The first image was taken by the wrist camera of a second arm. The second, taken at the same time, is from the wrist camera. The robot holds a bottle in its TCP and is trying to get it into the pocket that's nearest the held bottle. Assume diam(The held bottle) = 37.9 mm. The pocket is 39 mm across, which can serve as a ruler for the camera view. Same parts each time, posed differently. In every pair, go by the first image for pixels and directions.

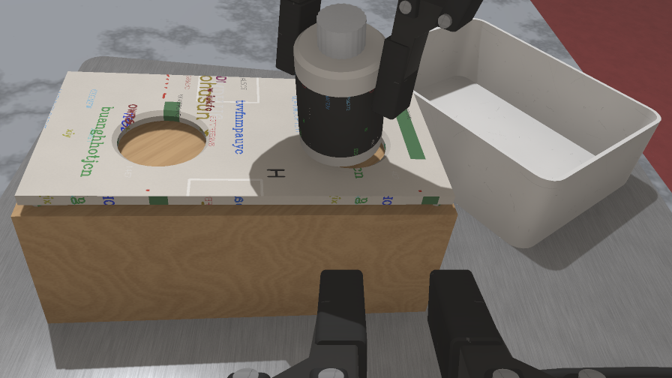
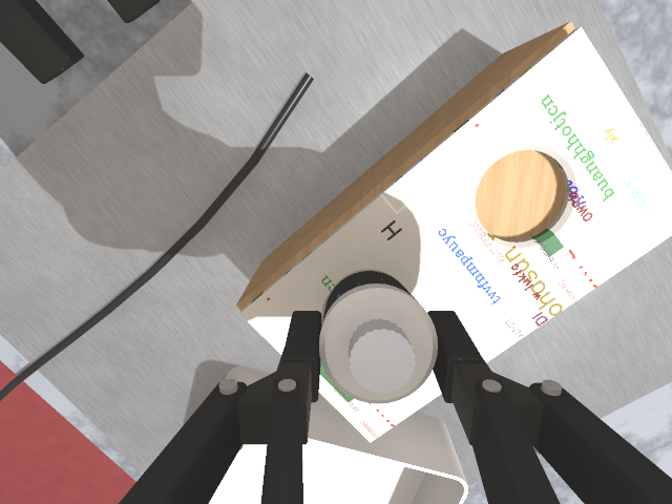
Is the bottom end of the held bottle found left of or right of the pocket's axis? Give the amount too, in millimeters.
2.5 mm left
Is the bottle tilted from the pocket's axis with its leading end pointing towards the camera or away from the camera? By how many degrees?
11 deg away
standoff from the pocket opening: 3.7 mm

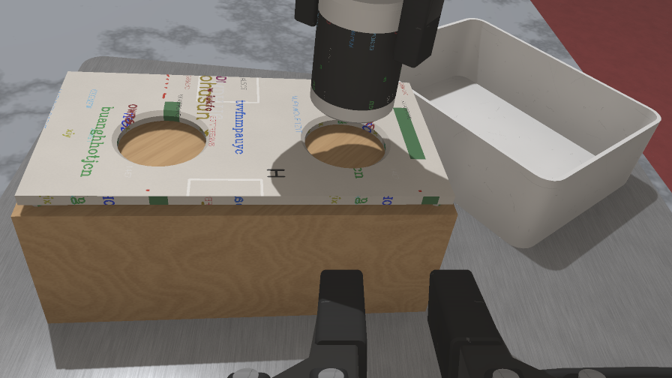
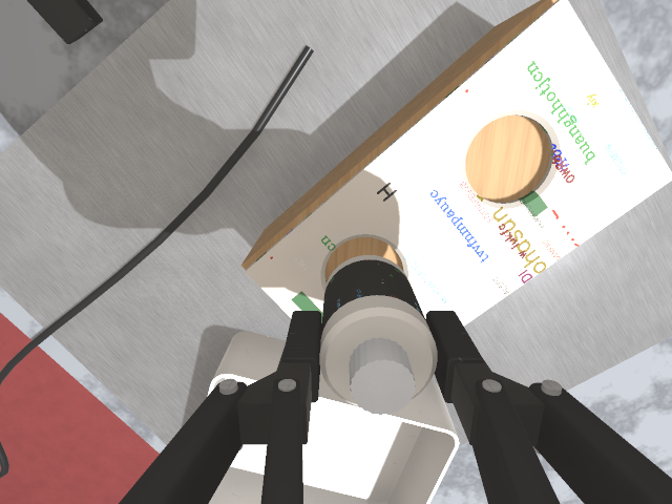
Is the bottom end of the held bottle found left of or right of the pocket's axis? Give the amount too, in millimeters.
0.0 mm
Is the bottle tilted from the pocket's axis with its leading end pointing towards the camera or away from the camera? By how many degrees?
0 deg
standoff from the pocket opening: 21.1 mm

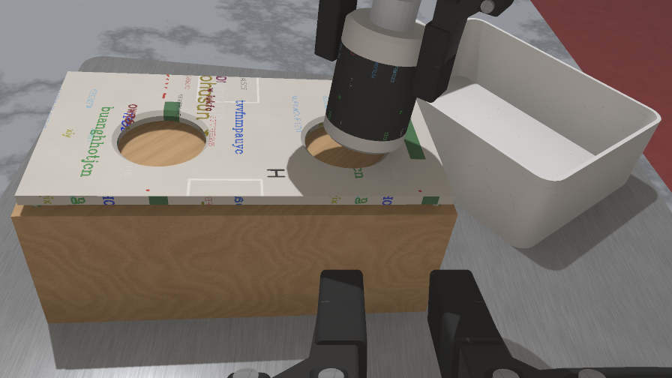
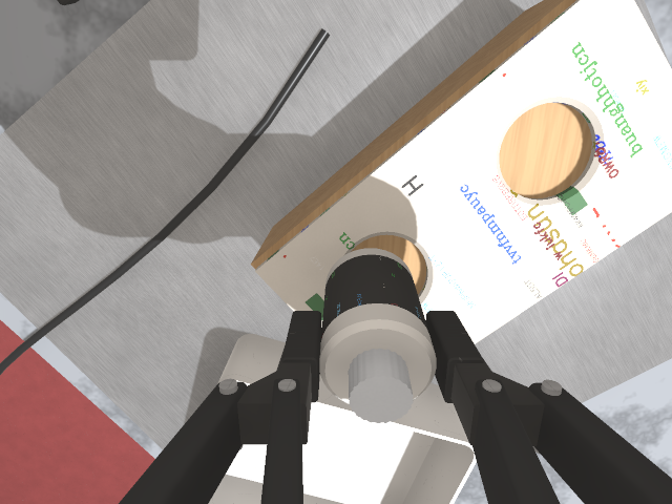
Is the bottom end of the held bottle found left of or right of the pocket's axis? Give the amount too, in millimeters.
7.4 mm right
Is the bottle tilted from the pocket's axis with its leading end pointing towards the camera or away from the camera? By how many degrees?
7 deg towards
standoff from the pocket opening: 6.3 mm

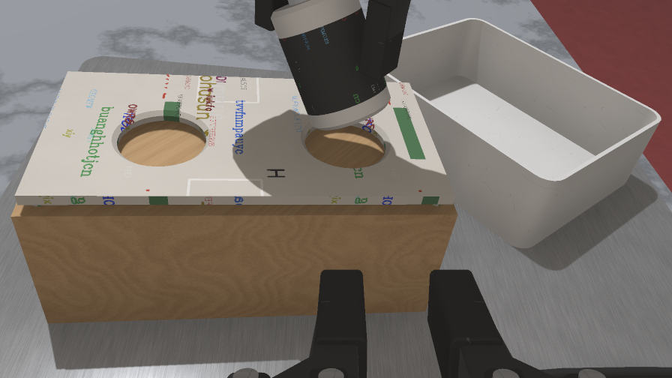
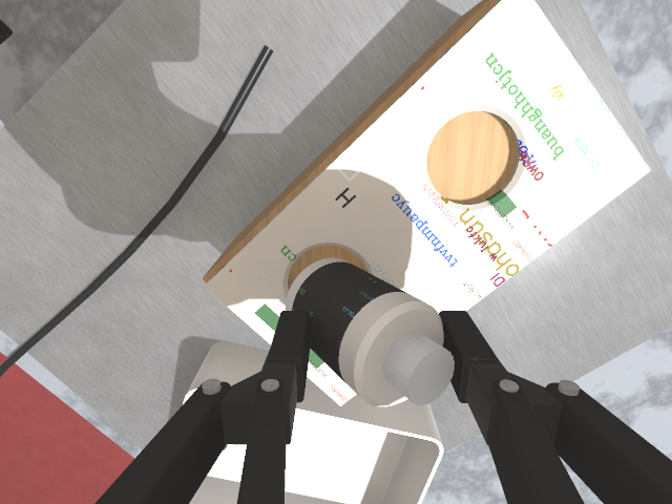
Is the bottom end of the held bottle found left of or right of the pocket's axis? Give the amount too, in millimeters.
1.1 mm right
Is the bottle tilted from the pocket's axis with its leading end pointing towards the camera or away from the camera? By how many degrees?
17 deg towards
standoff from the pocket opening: 15.9 mm

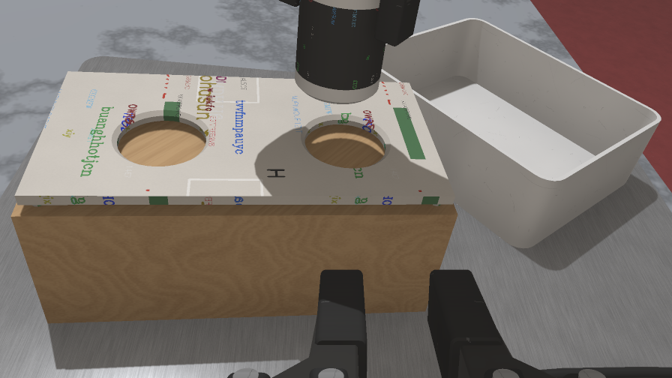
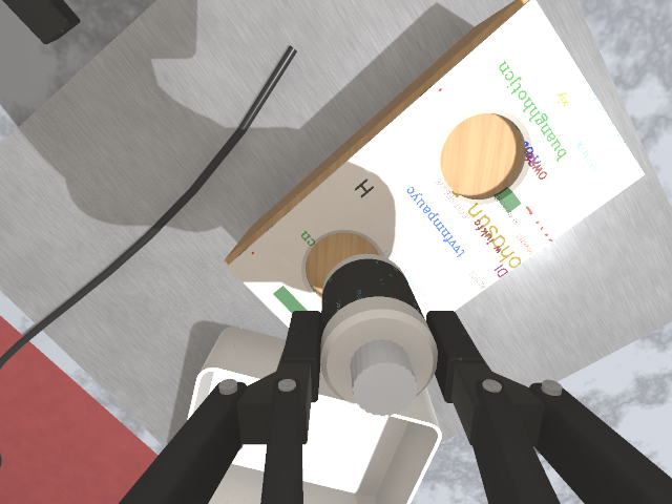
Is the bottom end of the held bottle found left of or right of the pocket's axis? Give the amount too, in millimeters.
7.8 mm left
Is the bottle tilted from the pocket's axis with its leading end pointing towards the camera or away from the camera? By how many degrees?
2 deg towards
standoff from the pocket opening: 26.2 mm
